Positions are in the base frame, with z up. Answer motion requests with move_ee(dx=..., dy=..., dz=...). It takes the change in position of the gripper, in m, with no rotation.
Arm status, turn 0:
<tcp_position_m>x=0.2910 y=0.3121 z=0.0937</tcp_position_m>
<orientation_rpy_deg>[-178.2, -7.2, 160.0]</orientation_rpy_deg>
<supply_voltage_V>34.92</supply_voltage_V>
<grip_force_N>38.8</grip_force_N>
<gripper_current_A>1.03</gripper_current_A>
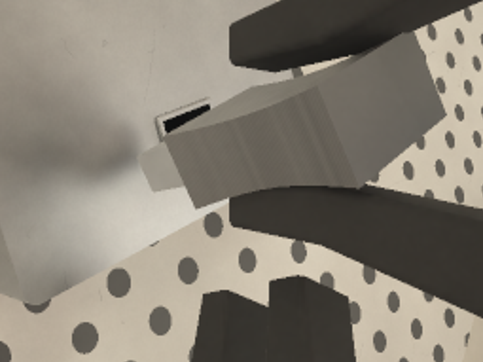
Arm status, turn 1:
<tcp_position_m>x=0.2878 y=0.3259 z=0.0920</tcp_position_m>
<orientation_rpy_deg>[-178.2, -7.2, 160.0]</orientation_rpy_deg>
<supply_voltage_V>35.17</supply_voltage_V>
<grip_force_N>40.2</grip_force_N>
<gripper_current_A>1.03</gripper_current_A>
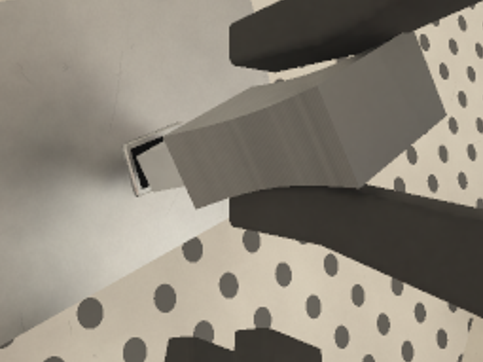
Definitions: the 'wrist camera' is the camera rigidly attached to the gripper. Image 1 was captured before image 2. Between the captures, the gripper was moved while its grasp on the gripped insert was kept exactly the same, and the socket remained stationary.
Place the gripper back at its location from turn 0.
move_ee(dx=0.0032, dy=-0.0138, dz=0.0017)
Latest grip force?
40.2 N
